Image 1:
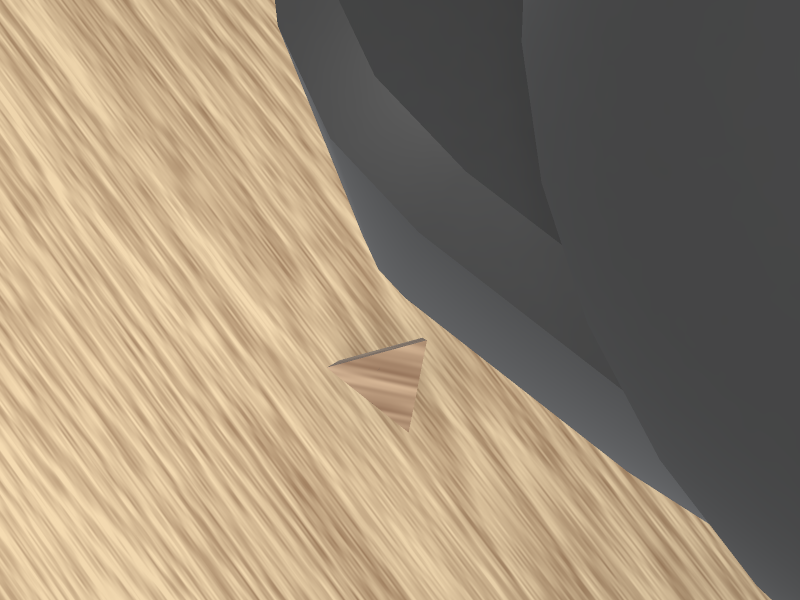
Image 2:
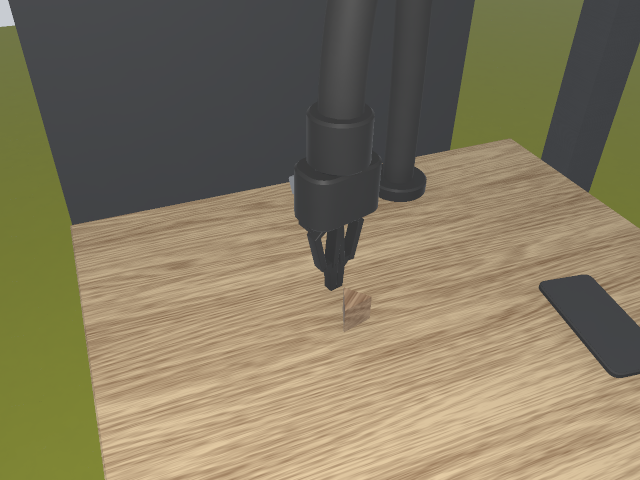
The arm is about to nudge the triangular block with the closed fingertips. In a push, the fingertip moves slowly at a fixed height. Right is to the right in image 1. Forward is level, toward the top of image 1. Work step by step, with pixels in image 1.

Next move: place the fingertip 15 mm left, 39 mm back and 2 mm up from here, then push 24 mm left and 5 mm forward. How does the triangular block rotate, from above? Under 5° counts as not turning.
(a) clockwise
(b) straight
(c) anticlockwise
Center of mass: (388, 374)
Path: (455, 386) to (400, 375)
The line of the push goes through the center of mass.
That leaves almost no lever to turn it.
Answer: b
